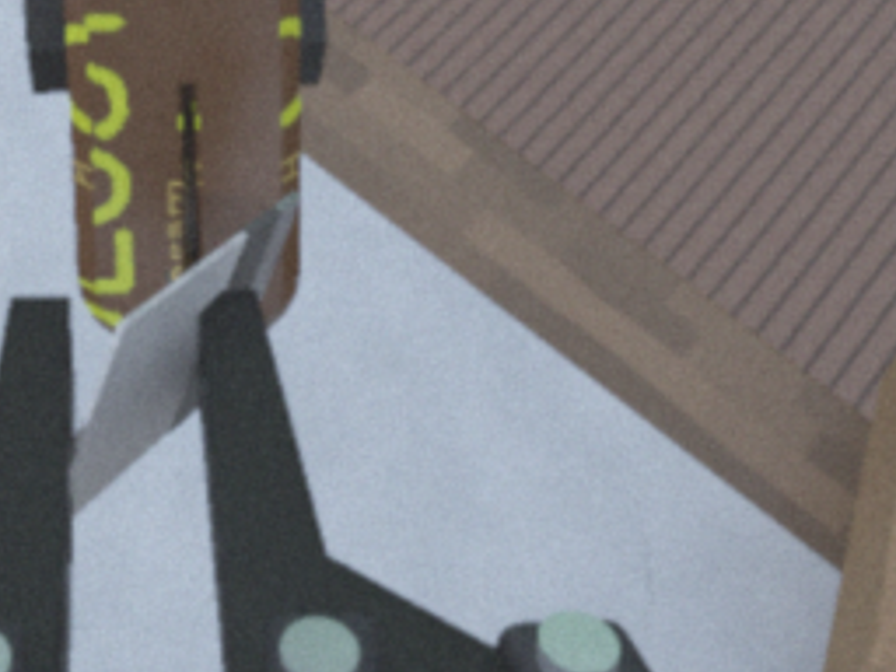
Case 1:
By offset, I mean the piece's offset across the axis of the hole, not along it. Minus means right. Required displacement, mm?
5.1 mm
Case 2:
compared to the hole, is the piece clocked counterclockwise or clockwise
clockwise
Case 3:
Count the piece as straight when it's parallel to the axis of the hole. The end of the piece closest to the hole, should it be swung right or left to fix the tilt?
It should be swung left.
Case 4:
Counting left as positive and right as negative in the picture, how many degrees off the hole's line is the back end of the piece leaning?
31°
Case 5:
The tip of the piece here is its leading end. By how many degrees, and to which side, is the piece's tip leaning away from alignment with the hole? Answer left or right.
31 degrees, right
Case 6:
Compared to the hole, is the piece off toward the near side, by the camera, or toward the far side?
Toward the far side, 3.8 mm.
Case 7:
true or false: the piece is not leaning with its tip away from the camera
false
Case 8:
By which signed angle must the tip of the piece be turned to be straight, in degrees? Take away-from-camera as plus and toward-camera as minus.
-14°
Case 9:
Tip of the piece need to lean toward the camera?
Yes
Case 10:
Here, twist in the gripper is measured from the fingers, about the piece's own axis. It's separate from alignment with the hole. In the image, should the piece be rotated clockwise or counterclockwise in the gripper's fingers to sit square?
counterclockwise
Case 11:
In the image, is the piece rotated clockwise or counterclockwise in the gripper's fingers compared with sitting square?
clockwise
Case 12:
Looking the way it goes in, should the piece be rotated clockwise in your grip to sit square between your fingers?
No
